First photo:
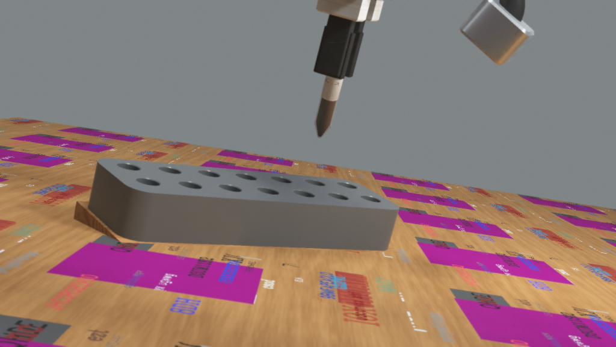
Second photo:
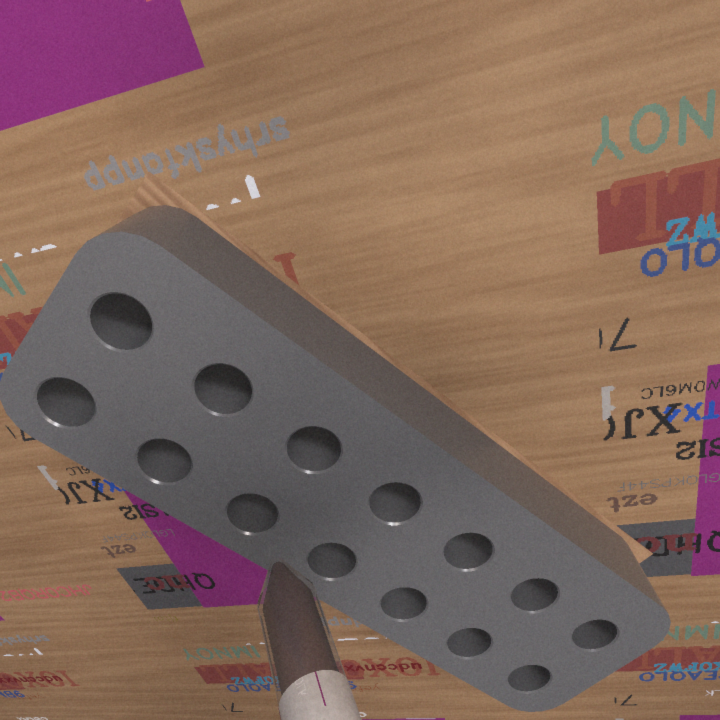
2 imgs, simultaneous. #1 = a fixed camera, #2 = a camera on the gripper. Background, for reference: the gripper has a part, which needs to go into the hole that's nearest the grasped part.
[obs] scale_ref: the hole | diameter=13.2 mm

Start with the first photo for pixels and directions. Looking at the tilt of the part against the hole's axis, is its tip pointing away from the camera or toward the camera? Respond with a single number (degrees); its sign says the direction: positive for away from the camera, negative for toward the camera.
19
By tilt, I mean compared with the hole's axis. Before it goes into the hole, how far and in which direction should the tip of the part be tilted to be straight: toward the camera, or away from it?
19° toward the camera
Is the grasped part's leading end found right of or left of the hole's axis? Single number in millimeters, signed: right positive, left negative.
0.7
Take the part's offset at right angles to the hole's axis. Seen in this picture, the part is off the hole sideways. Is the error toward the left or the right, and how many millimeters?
Toward the right, 0.7 mm
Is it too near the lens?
No
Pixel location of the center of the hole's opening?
(303,193)
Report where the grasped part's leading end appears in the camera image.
(319,137)
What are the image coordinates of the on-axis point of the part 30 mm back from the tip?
(330,93)
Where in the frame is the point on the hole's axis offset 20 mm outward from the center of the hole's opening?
(311,161)
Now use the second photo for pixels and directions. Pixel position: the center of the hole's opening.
(313,450)
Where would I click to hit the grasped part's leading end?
(276,563)
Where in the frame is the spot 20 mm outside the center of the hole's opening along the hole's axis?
(306,506)
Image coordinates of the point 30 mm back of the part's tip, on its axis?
(318,710)
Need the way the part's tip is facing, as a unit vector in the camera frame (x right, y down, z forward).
[-0.32, -0.36, 0.88]
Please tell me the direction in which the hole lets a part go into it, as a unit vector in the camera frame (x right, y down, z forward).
[0.00, -0.44, 0.90]
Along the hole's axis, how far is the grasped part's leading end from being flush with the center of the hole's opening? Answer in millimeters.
35.1 mm
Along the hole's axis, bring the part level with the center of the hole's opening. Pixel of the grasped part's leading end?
(296,451)
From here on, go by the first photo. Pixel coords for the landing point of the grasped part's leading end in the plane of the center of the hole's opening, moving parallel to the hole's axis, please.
(305,192)
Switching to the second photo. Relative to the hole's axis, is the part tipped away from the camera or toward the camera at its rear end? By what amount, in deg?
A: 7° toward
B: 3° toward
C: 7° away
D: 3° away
A
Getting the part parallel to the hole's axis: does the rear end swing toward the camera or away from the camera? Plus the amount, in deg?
Away, 7°
